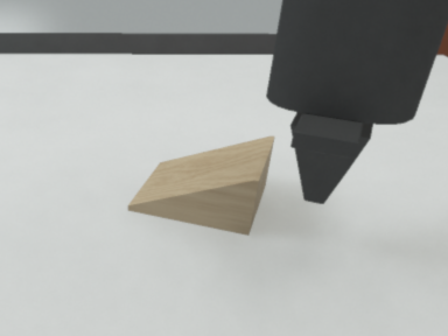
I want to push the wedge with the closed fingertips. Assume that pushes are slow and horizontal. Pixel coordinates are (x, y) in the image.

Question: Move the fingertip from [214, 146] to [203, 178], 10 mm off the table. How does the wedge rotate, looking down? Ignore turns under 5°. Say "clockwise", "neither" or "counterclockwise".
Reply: counterclockwise
